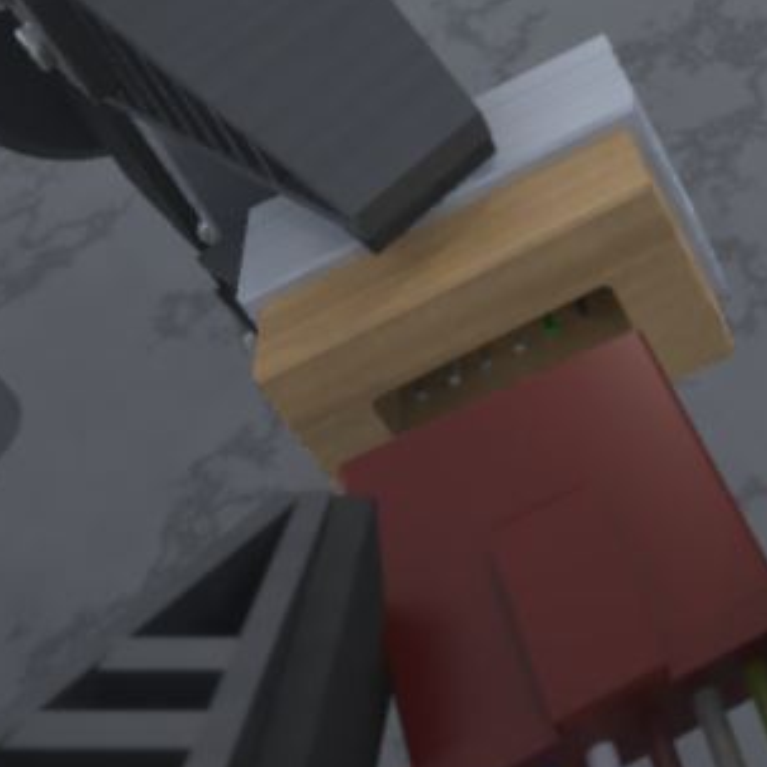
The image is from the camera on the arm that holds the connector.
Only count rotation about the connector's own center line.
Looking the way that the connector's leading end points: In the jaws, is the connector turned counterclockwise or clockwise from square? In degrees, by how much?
counterclockwise, 9°

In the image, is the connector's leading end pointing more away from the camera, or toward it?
away
